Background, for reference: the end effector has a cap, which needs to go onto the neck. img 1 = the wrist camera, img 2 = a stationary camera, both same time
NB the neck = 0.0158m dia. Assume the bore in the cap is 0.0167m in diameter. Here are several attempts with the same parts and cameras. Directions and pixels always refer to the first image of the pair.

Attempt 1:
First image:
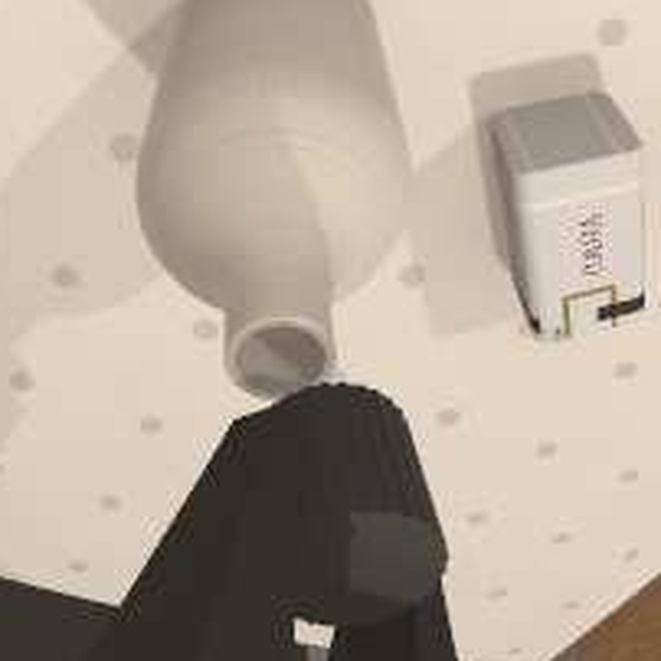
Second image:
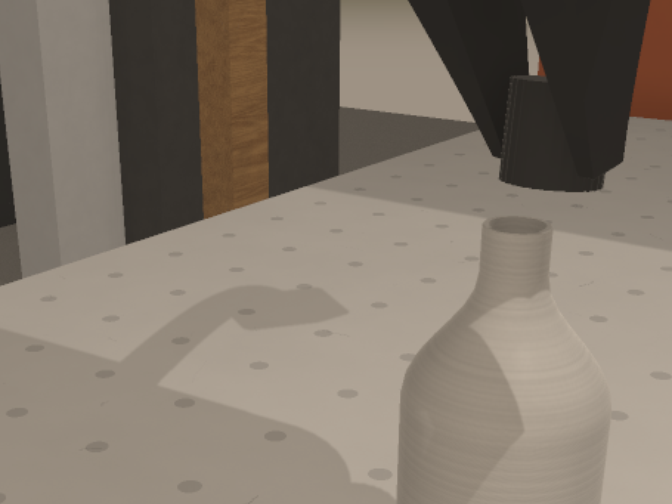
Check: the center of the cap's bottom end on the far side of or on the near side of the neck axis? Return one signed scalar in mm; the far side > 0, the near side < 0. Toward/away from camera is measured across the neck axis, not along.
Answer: 5.6
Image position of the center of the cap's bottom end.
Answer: (329, 445)

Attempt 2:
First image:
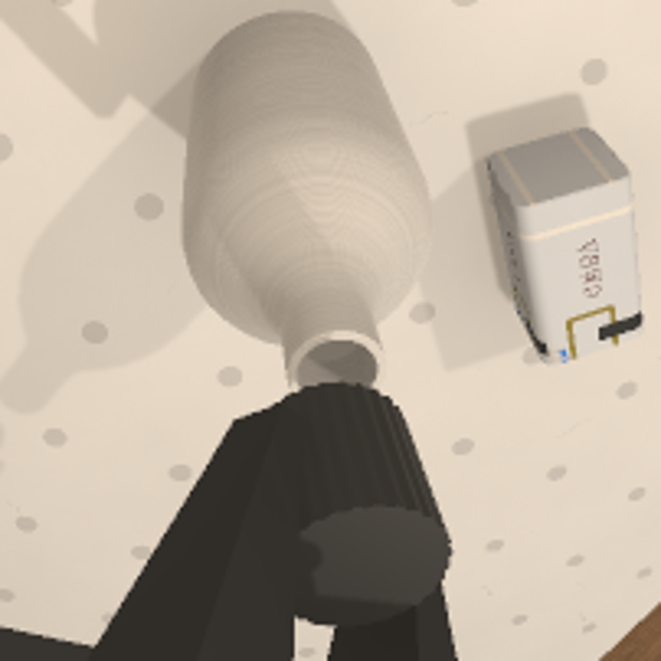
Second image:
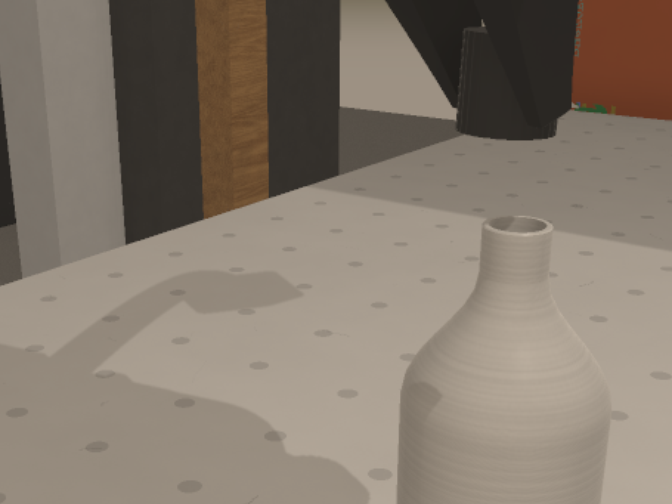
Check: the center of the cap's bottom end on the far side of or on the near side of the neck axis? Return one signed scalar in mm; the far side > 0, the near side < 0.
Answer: -4.9
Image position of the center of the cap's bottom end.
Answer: (328, 446)

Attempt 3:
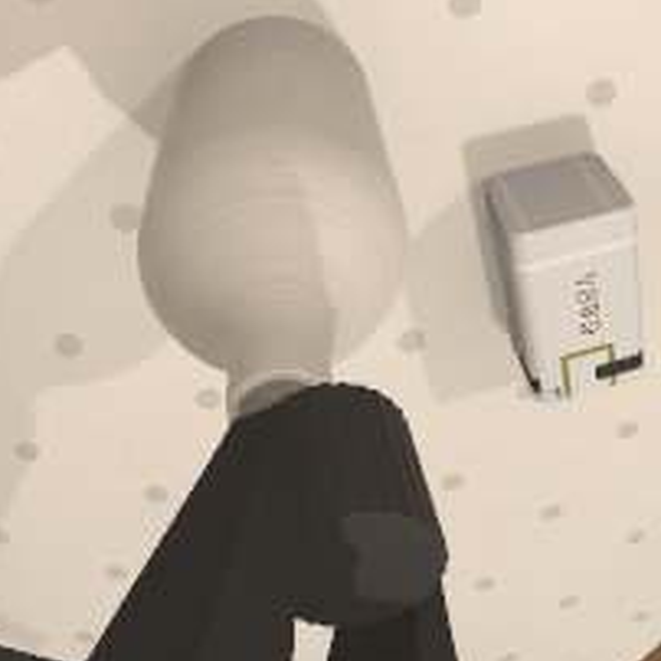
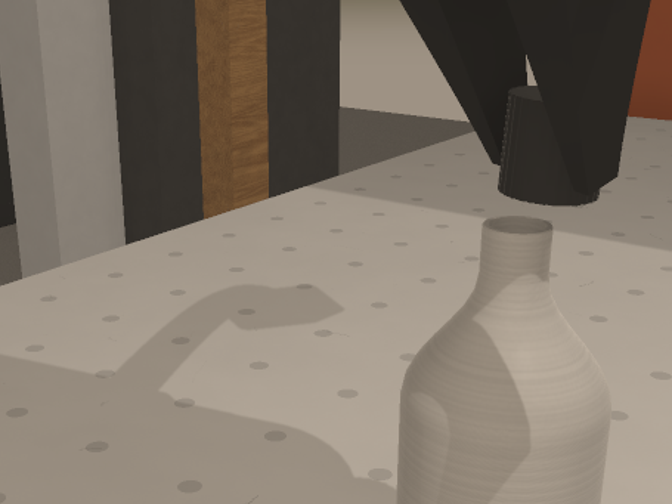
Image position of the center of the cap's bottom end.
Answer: (329, 445)
